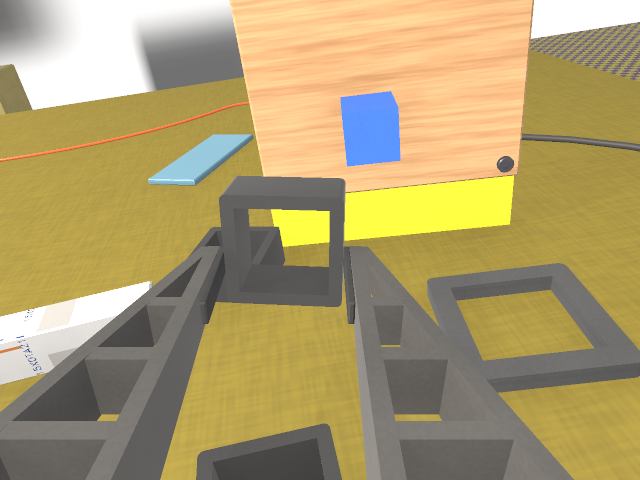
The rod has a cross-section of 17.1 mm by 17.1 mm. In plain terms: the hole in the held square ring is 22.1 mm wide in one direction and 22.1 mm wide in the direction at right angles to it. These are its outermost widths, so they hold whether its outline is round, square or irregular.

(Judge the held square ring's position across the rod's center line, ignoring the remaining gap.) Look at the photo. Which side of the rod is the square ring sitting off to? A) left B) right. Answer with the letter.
A
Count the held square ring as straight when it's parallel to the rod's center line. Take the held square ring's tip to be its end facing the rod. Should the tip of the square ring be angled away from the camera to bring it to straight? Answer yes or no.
no
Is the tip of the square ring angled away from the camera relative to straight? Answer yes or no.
yes
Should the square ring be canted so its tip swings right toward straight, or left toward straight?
Left
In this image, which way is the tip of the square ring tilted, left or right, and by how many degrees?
Right, 3 degrees
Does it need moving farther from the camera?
No.
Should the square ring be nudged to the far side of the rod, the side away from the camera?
No
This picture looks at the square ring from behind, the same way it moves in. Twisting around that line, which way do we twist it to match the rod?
Counterclockwise.
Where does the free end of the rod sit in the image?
[371, 137]
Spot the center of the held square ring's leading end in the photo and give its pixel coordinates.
[290, 228]
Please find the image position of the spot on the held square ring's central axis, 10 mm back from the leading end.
[285, 244]
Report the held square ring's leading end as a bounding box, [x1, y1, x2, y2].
[233, 175, 345, 277]
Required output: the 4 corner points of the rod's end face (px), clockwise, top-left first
[341, 113], [398, 107], [400, 160], [346, 166]
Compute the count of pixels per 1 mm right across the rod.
3.2
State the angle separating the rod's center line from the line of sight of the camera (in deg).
19
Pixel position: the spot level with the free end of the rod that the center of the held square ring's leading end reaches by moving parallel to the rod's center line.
[297, 178]
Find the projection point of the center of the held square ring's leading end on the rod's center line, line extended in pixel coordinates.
[382, 180]
